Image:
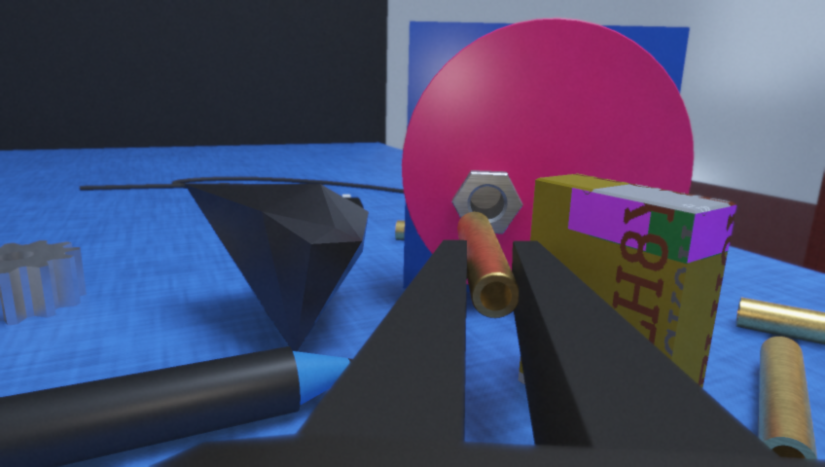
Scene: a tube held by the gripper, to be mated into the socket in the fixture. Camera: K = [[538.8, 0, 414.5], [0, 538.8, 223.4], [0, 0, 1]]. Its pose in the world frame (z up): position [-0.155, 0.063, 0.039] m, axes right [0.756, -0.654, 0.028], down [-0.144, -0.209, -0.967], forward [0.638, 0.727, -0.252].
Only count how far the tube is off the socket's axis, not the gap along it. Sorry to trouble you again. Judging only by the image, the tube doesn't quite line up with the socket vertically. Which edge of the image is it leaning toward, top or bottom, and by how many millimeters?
Bottom, 6.2 mm

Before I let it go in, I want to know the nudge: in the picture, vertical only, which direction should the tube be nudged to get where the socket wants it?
Up

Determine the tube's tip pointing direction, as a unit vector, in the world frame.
[0.67, 0.74, 0.00]

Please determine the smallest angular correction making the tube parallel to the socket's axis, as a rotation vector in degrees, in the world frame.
[0, 0, -3]

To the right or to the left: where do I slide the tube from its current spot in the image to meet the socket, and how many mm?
To the right, 4.9 mm

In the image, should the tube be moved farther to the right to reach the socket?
Yes

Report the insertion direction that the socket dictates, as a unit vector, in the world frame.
[0.71, 0.70, 0.00]

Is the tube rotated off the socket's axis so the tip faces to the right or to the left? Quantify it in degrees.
3° left

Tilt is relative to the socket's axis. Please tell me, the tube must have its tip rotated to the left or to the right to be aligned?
To the right.
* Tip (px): (474, 227)
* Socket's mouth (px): (487, 203)
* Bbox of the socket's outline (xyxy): [470, 187, 504, 220]
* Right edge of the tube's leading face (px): (490, 228)
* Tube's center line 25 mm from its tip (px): (480, 249)
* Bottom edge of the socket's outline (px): (486, 220)
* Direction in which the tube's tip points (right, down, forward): [0.02, -0.25, 0.97]

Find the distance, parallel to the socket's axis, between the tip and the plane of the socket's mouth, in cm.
Can't tell exactly when looking along the axis: roughly 0.00 to 1.80 cm. A side view would settle it.
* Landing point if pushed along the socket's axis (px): (473, 220)
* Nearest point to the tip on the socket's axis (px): (489, 210)
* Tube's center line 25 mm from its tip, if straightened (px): (476, 249)
